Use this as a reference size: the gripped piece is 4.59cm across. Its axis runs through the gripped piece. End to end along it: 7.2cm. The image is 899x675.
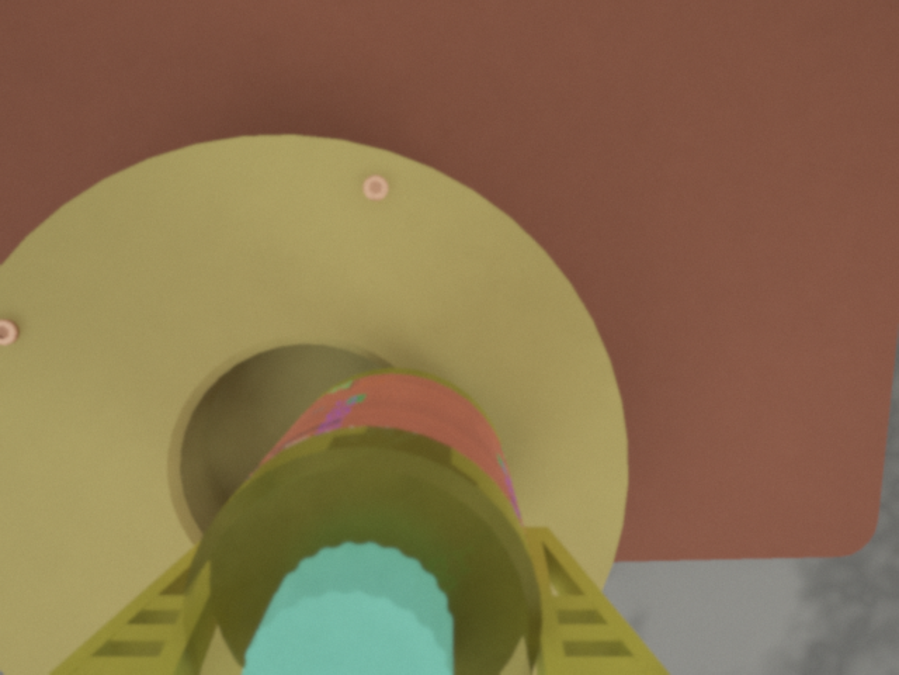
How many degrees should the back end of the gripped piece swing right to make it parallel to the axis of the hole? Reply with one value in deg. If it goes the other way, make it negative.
5
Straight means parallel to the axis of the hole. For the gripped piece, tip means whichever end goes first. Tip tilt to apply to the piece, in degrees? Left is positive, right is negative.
+5°
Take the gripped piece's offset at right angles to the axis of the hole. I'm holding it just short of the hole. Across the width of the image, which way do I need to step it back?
To the left.
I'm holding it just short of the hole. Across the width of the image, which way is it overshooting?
To the right.
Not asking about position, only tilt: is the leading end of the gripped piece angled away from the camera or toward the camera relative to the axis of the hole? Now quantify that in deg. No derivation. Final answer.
Toward, 1°
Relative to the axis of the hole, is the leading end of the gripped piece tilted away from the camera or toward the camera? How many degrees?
Toward, 1°
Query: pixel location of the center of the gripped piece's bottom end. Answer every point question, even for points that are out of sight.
(396, 473)
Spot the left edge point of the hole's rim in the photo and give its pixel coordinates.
(177, 456)
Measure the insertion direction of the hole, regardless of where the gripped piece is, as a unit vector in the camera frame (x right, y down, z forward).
[-0.10, -0.13, 0.99]
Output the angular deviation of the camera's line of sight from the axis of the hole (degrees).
19°
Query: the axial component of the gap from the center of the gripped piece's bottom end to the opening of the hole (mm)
2.2 mm
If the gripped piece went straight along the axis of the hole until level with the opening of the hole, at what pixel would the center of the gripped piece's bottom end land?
(396, 470)
